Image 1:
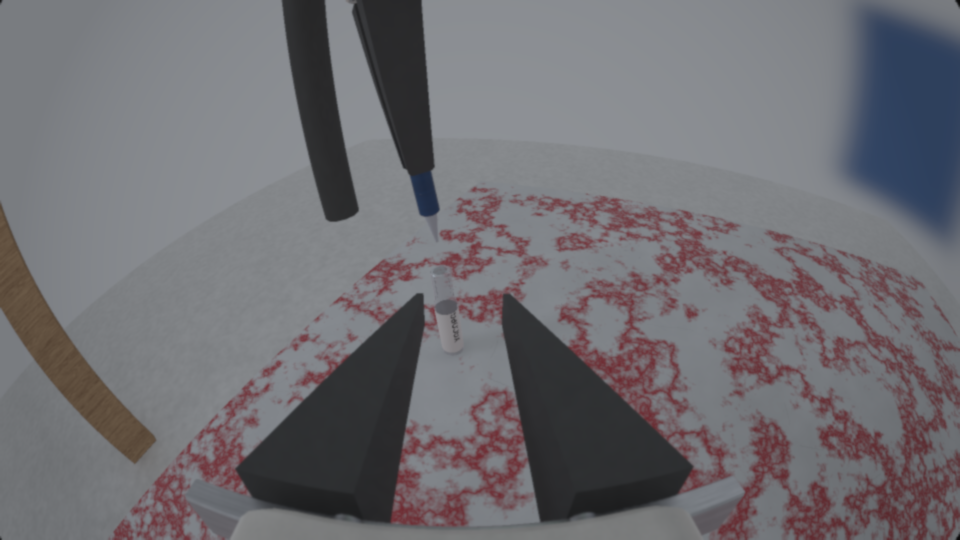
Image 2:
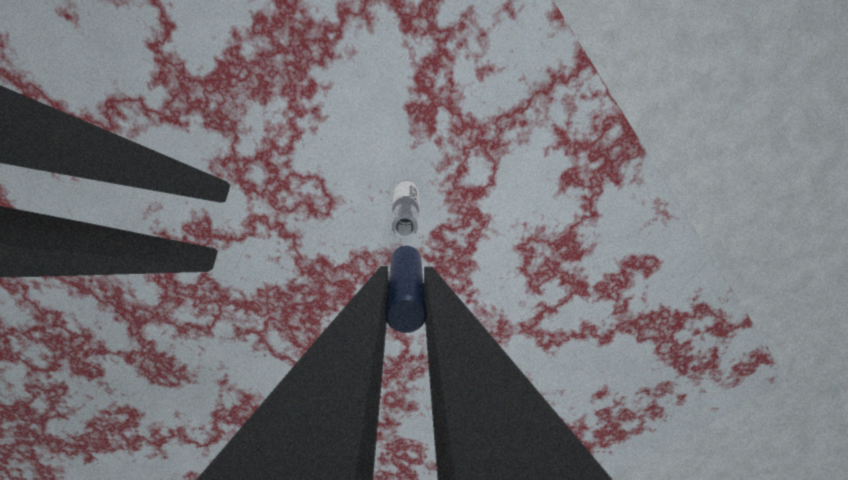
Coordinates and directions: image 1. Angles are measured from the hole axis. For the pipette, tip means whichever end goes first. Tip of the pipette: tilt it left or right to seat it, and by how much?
Left by 5°

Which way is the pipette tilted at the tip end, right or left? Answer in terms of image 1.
Right

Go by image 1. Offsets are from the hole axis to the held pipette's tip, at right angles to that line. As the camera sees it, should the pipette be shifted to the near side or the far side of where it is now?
the near side

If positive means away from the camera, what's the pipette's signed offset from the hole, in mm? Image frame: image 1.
+1.3 mm

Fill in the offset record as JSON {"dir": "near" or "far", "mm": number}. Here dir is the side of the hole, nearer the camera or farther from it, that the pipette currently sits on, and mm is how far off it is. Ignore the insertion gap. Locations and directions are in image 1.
{"dir": "far", "mm": 1.3}

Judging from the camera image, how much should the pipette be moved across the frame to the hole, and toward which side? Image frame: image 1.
1.0 mm toward the left

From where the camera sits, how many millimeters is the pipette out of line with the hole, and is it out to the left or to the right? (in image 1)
1.0 mm, to the right

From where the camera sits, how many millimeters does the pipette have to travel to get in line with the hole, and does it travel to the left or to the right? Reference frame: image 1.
1.0 mm, to the left
